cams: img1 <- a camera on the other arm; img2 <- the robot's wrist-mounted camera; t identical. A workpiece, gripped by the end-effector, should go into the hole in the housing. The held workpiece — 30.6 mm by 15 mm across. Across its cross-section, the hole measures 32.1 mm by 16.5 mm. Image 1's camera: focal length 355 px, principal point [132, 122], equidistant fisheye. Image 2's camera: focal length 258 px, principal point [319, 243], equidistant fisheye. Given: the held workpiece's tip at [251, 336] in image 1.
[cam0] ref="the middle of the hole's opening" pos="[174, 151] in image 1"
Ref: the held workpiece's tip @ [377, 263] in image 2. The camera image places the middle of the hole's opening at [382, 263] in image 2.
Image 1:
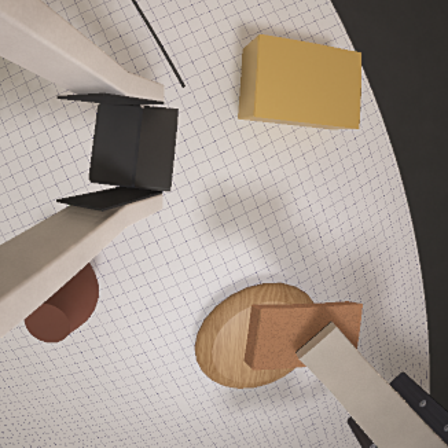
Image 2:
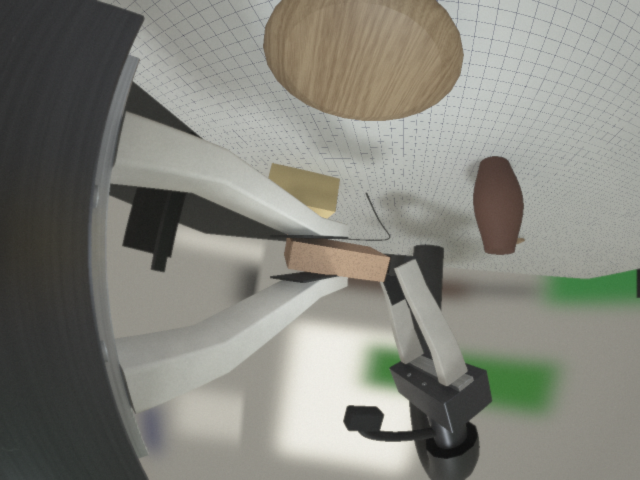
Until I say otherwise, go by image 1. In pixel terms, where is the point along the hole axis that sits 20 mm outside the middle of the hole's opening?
[219, 155]
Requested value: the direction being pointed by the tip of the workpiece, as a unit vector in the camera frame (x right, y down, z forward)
[-0.99, -0.10, 0.07]
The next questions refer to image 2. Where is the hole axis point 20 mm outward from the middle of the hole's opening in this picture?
[364, 262]
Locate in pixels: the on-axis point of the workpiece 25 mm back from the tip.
[340, 257]
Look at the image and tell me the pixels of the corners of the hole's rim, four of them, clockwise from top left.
[376, 254], [390, 256], [388, 273], [374, 269]
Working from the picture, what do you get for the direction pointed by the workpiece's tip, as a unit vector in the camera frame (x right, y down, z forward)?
[0.96, 0.16, 0.22]
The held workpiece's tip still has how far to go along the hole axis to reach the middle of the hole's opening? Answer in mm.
47.2 mm
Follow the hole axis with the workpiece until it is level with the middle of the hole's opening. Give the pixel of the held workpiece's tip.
[435, 266]
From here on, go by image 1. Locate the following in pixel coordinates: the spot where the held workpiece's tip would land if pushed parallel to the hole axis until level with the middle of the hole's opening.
[153, 329]
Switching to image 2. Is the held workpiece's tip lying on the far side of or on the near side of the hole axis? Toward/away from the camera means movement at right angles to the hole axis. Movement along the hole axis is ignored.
Near side
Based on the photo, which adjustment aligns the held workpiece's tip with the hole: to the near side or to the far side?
Far side
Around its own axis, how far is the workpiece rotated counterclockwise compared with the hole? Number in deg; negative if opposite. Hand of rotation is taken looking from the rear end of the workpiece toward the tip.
-11
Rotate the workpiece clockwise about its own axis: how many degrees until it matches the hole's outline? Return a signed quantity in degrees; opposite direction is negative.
-11
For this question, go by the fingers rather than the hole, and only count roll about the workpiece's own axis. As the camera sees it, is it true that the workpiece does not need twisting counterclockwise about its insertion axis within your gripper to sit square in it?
No
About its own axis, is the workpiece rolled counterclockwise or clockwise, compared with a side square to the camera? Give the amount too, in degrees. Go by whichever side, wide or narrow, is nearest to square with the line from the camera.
Clockwise, 11°
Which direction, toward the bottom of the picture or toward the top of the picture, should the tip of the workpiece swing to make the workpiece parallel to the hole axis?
Up
